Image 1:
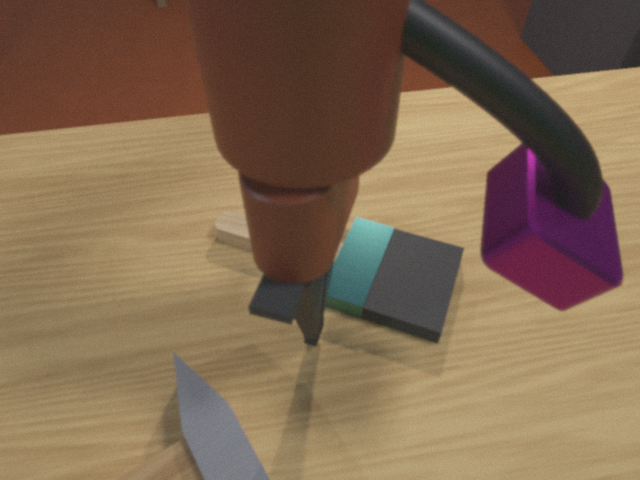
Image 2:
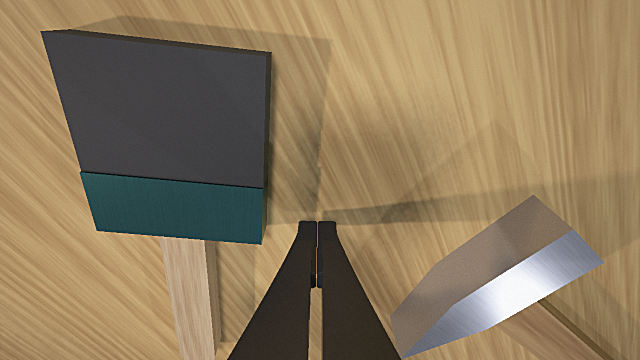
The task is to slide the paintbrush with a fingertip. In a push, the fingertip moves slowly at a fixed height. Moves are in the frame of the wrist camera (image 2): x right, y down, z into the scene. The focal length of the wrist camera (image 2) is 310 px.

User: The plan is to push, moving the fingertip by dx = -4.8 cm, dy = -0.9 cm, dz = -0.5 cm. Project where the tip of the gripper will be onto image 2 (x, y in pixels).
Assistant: (198, 207)

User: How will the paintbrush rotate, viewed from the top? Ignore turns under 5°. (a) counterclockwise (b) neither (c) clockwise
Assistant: b

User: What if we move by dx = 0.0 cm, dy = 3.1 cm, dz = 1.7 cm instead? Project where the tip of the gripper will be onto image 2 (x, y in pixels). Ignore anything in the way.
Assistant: (317, 288)
